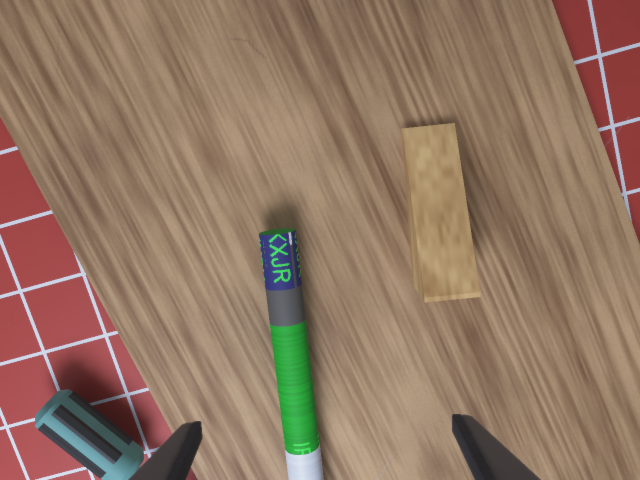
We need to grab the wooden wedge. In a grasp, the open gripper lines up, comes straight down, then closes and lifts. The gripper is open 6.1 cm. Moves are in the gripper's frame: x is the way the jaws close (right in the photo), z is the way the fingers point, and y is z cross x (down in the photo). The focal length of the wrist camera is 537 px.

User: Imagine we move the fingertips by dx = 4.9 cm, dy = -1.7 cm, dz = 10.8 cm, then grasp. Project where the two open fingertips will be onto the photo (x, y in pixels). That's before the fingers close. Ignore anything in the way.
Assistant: (365, 262) and (504, 258)

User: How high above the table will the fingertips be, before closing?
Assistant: 0.6 cm

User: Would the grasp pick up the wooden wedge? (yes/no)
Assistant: yes

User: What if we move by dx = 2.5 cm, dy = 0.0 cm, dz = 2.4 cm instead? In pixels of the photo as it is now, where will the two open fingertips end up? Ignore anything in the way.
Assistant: (305, 383) and (516, 377)

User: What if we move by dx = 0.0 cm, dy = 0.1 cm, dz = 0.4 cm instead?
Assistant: (205, 423) and (448, 416)
